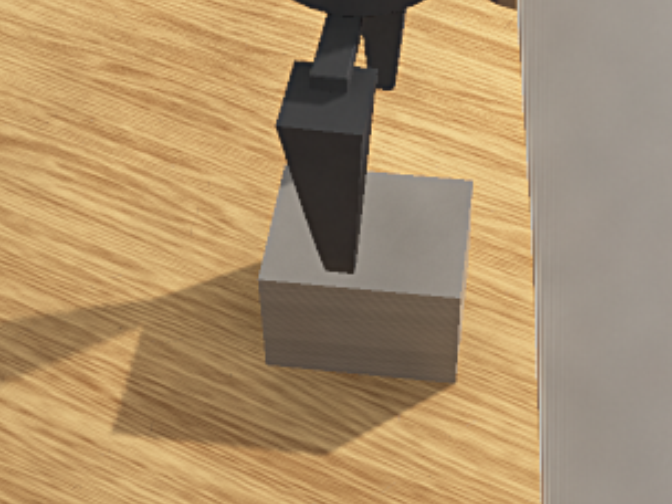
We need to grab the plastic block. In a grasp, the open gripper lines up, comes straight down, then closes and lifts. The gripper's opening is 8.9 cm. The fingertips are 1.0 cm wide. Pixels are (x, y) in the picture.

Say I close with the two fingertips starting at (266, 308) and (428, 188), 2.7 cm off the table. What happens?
A finger hits the plastic block on the way in.
